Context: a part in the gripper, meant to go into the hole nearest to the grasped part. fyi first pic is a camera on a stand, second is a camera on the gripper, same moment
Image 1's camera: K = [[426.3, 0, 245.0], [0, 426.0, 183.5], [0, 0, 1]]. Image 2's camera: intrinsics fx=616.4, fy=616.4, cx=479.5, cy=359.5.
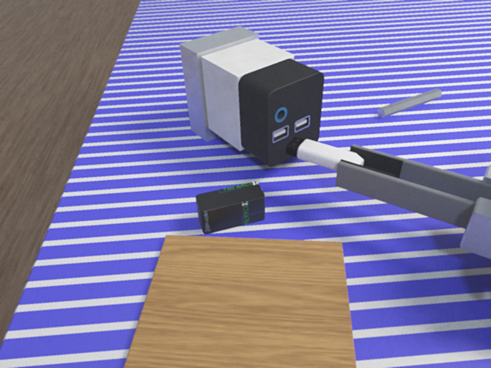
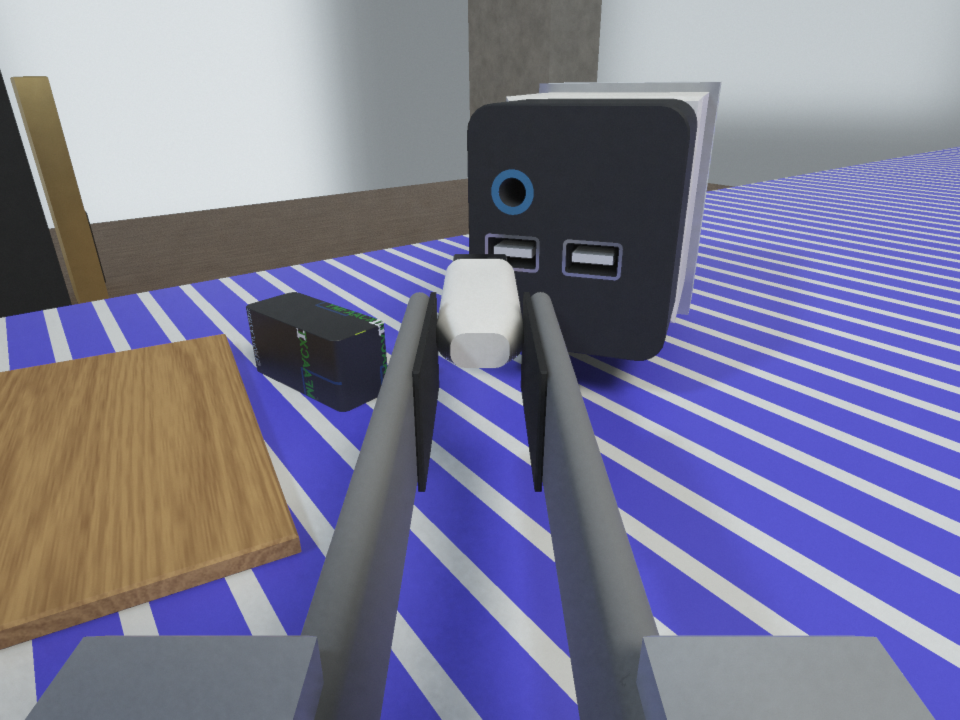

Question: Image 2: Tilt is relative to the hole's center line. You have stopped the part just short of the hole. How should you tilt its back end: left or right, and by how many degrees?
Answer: Left, 21°
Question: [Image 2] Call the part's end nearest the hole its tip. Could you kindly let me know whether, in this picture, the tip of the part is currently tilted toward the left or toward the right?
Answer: The tip is tilted toward the left.
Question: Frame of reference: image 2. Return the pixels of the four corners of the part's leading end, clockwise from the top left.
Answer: [453, 253], [506, 253], [505, 283], [454, 283]
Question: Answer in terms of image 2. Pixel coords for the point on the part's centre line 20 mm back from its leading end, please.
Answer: [479, 295]
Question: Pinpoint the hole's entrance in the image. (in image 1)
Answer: [280, 134]
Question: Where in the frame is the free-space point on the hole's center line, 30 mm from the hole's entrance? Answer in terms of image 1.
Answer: [311, 153]
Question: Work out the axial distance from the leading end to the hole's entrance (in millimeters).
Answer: 14
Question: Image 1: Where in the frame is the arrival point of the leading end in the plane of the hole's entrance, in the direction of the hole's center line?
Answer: [276, 136]
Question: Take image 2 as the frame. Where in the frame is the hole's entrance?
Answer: [511, 253]
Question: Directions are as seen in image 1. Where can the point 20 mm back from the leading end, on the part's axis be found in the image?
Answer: [317, 153]
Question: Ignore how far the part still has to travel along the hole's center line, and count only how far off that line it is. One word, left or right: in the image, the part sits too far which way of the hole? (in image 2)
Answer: left
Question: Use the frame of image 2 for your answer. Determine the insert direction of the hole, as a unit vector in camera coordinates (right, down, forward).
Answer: [0.35, -0.39, 0.85]
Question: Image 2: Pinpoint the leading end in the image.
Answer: [479, 268]
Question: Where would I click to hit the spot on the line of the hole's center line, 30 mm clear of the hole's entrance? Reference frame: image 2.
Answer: [468, 288]
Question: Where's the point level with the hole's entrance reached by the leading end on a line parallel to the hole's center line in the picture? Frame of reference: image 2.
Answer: [498, 254]
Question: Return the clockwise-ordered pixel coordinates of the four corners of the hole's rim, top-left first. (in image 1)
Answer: [273, 132], [287, 126], [287, 135], [273, 141]
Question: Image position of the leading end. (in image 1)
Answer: [290, 145]
